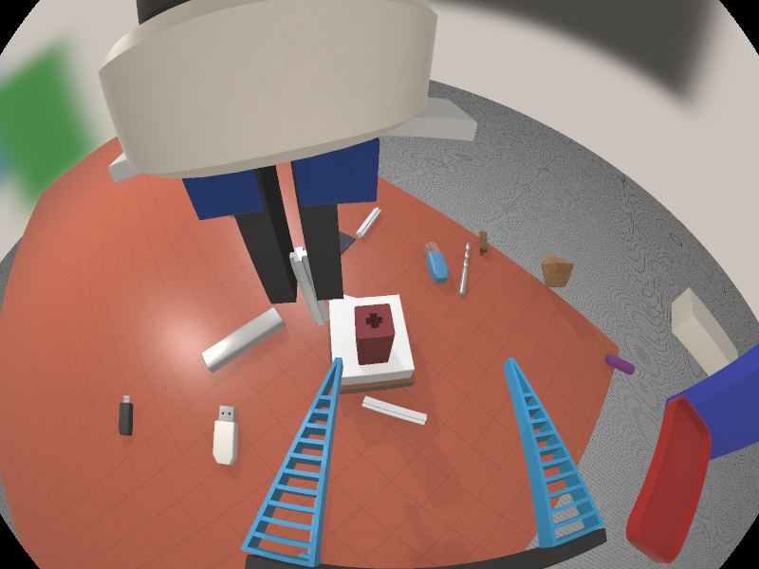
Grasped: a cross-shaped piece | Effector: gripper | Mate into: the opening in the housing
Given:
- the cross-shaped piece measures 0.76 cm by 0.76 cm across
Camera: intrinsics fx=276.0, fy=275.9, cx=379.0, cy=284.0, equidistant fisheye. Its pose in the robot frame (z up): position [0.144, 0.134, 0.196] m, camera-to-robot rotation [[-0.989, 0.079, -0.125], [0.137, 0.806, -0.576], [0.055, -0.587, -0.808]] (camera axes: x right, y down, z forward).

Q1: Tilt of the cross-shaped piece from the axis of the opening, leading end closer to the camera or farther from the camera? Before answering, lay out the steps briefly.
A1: If it were straight, the cross-shaped piece would be seen about 30° from end-on
It's seen about 35° from end-on
Its upper end leans 35 - 30 = 5° farther from the camera, so its leading end points closer to the camera
Answer: closer
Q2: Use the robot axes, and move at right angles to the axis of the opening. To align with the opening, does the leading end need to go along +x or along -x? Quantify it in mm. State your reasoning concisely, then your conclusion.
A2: Move right ≈ 26.6 mm, along [-1.00, 0.00, 0.00]
Move farther from the camera ≈ -1.1 mm, along [0.00, -1.00, 0.00]
x: 26.6 × -1.0 + -1.1 × 0.0 = -26.6 mm
Answer: -x, 26.6 mm
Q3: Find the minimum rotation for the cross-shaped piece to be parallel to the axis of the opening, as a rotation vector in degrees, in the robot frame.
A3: [-5, -5, 0]
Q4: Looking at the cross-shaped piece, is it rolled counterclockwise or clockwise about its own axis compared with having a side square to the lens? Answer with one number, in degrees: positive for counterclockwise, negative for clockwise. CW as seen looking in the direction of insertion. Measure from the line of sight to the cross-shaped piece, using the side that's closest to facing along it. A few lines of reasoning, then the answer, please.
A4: Across its leading end, its midline runs from (314, 319) to (328, 318)
Square to the camera, that would run from (314, 321) to (328, 316)
So it's rolled about 16° clockwise
Answer: -16
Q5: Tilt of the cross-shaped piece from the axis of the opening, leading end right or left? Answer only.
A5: right
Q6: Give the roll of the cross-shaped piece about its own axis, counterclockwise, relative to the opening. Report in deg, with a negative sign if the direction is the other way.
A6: 0
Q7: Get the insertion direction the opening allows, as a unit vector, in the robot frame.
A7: [0.00, 0.00, -1.00]
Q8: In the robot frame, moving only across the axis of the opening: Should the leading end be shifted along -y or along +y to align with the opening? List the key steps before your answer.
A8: Move right ≈ 26.6 mm, along [-1.00, 0.00, 0.00]
Move farther from the camera ≈ -1.1 mm, along [0.00, -1.00, 0.00]
y: 26.6 × 0.0 + -1.1 × -1.0 = 1.1 mm
Answer: +y
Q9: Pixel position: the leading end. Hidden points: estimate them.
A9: (321, 318)
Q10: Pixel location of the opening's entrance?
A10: (374, 320)
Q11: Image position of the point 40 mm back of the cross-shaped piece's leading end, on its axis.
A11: (301, 262)
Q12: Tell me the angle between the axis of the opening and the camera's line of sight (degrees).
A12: 29°
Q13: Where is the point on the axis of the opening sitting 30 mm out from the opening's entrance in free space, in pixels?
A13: (377, 286)
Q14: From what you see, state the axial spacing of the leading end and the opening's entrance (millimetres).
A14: 4.3 mm
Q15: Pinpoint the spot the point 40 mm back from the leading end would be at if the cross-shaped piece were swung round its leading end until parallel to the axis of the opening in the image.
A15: (309, 267)
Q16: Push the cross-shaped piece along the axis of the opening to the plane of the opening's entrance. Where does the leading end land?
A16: (322, 322)
